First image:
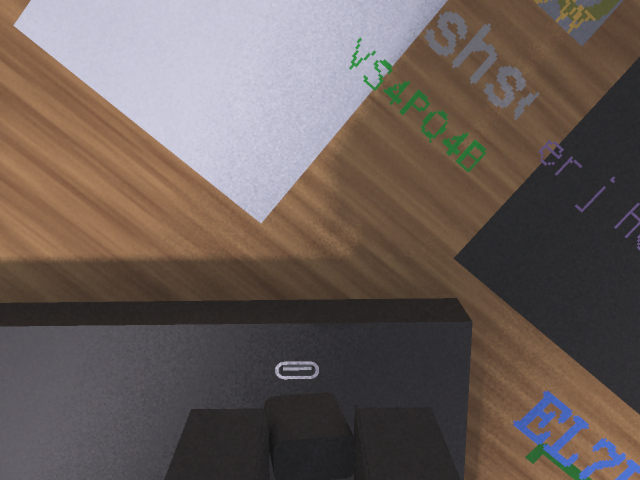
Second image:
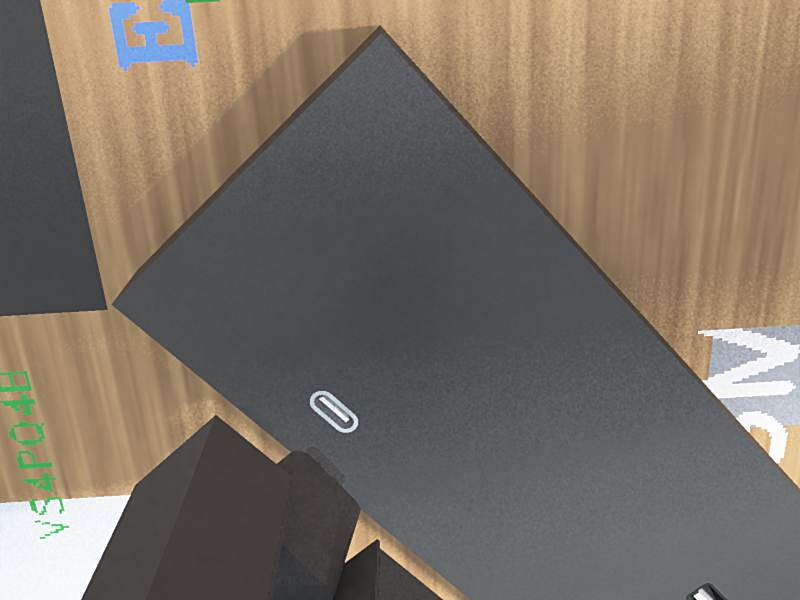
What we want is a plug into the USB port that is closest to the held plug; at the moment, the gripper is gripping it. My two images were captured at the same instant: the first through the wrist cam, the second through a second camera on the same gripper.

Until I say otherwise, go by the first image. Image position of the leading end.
(295, 398)
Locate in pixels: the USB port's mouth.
(297, 370)
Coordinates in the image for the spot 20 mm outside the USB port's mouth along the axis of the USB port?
(295, 414)
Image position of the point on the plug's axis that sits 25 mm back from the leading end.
(314, 455)
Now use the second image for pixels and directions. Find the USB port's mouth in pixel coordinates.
(334, 411)
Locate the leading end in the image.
(326, 465)
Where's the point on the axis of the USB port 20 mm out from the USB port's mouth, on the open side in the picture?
(328, 480)
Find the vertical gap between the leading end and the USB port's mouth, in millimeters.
15.1 mm
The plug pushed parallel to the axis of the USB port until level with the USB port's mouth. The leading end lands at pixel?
(330, 414)
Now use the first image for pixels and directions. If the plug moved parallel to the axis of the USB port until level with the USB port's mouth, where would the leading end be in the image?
(297, 366)
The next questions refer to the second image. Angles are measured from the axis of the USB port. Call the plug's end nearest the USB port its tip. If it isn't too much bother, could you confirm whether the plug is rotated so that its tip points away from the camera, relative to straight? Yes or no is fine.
Yes
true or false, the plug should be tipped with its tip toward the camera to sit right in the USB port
true
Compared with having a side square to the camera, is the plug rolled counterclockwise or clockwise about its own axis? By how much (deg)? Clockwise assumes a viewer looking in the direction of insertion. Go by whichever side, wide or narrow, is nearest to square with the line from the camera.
Clockwise, 26.0°
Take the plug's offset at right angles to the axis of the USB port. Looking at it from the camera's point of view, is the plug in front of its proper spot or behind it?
behind
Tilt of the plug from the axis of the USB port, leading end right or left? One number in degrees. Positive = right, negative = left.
9.9
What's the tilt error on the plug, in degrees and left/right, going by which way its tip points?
9.9° right
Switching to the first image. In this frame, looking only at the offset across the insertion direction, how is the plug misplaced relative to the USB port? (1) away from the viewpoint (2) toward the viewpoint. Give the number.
2
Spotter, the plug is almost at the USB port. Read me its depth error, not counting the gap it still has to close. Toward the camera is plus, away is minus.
+0.9 mm
